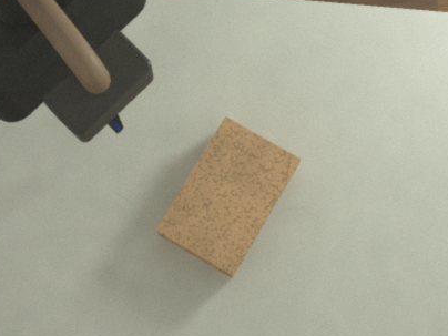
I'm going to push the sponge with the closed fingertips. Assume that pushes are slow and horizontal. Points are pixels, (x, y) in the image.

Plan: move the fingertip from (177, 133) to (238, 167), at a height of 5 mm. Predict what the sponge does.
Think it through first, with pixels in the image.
In the image, it goes mostly right.
The center of mass is at (228, 198).
The push's line passes above the center of mass.
Pushing right, above the center of mass, turns it clockwise.
Answer: It slides, and turns clockwise by about 20° (seen from above).
